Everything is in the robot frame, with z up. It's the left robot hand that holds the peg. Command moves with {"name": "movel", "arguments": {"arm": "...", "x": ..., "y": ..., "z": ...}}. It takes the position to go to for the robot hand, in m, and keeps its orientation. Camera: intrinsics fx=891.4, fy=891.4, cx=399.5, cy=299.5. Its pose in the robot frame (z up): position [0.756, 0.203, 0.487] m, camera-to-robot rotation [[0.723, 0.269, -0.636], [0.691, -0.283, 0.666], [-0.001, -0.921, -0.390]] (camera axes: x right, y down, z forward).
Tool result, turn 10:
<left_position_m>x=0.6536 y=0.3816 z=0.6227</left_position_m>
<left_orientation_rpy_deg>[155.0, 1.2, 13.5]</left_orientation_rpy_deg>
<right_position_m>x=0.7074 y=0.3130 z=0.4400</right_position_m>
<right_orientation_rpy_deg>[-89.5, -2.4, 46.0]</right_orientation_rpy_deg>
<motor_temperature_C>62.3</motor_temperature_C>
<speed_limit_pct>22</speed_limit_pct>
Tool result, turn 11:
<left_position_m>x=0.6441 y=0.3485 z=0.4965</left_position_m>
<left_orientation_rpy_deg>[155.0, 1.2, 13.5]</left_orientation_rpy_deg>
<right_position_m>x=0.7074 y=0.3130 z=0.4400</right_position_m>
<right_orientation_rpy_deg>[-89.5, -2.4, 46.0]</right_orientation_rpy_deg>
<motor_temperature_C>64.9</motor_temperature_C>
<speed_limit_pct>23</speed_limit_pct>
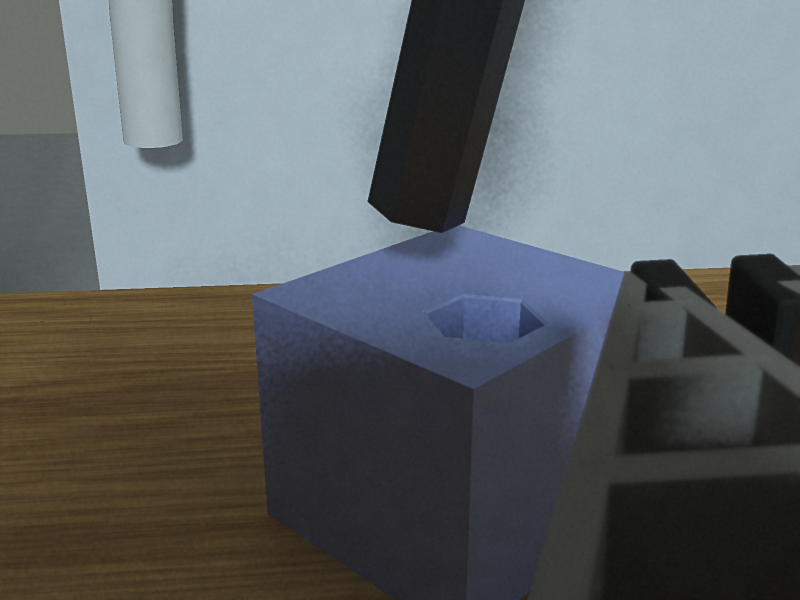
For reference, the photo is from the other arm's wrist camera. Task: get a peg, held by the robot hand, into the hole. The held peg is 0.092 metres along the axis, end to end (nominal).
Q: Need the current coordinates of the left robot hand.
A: x=0.6441 y=0.3485 z=0.4965
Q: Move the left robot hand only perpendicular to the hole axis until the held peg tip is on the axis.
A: {"name": "movel", "arguments": {"arm": "left", "x": 0.6643, "y": 0.3482, "z": 0.4965}}
